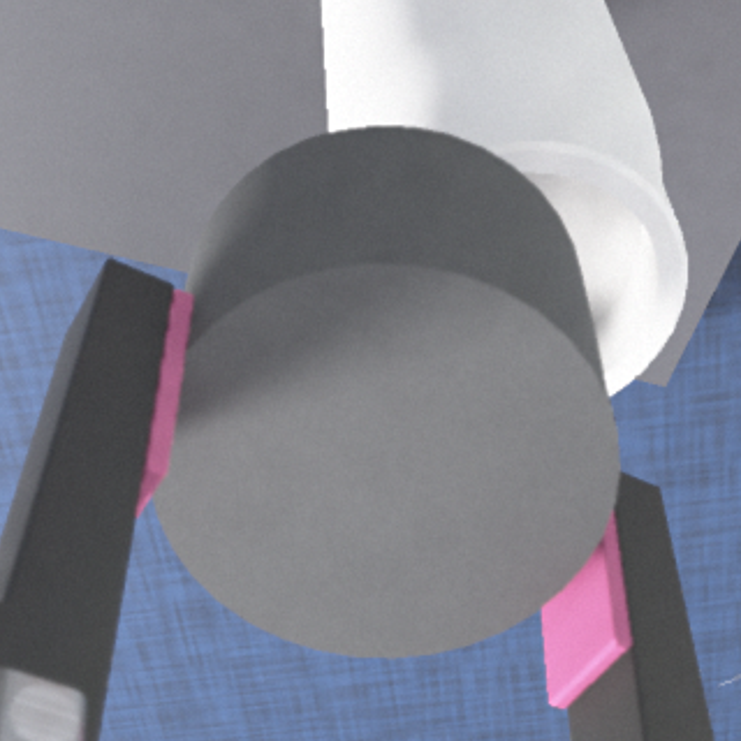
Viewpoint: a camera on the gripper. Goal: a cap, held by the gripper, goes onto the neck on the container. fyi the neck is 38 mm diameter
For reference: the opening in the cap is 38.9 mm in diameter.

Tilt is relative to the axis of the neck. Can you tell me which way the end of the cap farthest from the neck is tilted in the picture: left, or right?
Left

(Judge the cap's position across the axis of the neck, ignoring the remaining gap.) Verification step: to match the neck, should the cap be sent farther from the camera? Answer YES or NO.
YES

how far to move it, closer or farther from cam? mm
farther, 7.2 mm

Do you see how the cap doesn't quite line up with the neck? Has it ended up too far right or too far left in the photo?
It's ended up too far left.

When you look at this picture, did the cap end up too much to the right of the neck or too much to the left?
left

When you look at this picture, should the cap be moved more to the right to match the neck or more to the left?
right

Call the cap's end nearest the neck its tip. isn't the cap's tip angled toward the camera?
no

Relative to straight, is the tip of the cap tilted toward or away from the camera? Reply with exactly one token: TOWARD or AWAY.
AWAY
